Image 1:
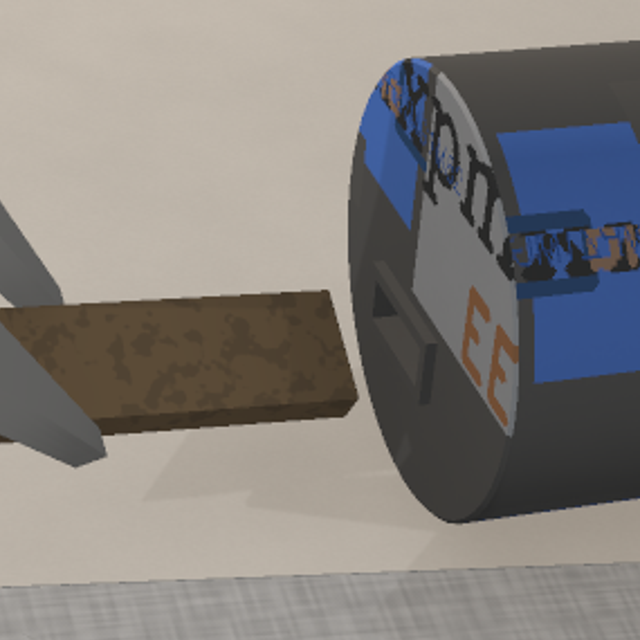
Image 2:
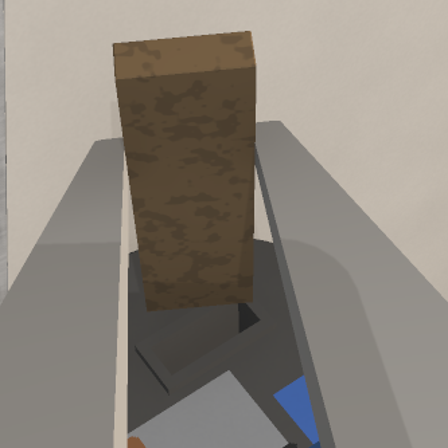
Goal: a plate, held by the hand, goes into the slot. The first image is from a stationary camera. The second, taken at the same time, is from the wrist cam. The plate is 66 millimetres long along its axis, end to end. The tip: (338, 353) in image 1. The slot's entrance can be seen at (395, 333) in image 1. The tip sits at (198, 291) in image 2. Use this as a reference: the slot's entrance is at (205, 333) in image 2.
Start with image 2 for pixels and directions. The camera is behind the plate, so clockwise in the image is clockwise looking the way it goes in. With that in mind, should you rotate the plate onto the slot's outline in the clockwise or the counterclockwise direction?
Rotate it in the counterclockwise direction.
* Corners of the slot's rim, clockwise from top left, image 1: (376, 280), (419, 348), (415, 386), (372, 318)
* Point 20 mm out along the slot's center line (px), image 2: (201, 268)
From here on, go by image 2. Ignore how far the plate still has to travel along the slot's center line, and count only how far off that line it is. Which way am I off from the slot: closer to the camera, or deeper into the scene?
Deeper into the scene.
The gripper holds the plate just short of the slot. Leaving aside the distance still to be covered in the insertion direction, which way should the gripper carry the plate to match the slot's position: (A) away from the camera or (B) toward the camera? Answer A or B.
B
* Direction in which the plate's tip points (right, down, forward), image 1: [0.89, -0.13, 0.44]
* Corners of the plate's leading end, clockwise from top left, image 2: (144, 281), (248, 271), (252, 302), (147, 312)
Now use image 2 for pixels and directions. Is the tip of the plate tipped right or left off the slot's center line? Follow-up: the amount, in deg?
0 degrees
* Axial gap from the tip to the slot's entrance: 8 mm
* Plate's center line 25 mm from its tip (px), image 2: (193, 216)
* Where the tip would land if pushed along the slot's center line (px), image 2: (200, 318)
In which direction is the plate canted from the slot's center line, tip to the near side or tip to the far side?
Far side
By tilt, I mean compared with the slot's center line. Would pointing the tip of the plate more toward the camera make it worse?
No
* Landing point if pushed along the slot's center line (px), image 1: (391, 347)
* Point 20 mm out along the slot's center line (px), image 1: (267, 347)
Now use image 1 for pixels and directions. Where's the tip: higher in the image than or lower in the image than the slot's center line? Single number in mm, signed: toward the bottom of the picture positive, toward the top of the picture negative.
2
